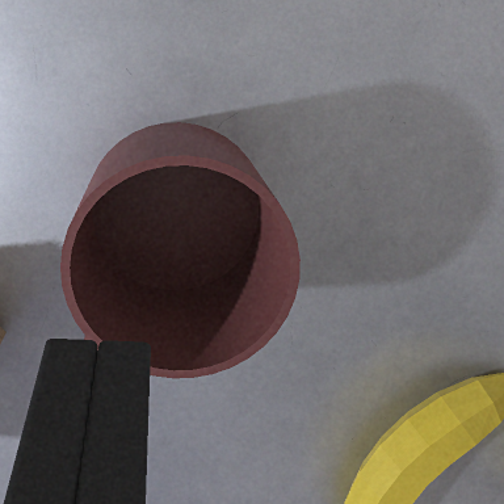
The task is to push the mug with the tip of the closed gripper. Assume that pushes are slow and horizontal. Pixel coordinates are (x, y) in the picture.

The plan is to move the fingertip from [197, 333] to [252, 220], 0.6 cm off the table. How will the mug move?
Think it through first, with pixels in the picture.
In the picture, it goes mostly up.
The center of mass is at [169, 242]. Projected to the push's height, it's at [168, 223].
The push's line passes right of the center of mass.
Pushing up, right of the center of mass, turns it counterclockwise.
Answer: It slides, and turns counterclockwise by about 35° (seen from above).
